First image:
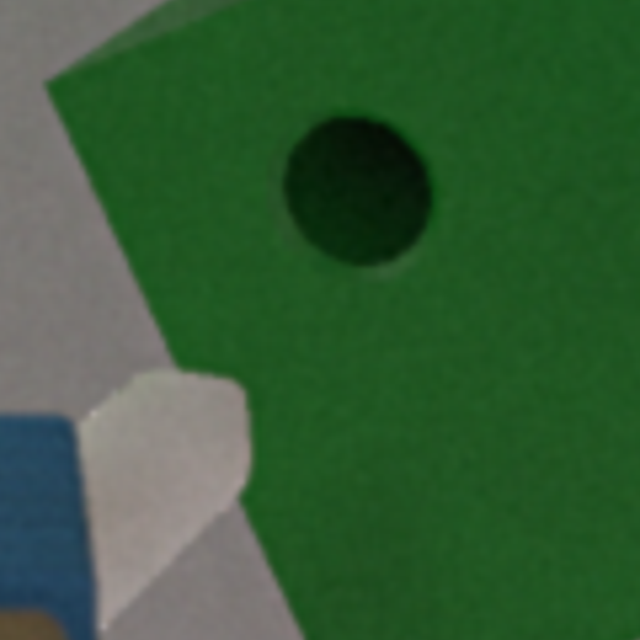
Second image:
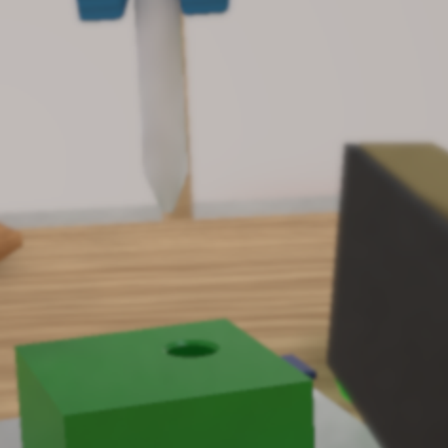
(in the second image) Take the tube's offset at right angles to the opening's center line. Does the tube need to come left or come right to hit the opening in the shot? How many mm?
Right, 3.3 mm

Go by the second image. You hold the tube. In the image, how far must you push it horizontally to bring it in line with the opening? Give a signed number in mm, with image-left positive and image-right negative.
-3.3 mm

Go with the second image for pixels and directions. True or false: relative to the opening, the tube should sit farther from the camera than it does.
True

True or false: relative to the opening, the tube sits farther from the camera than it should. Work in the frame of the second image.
False
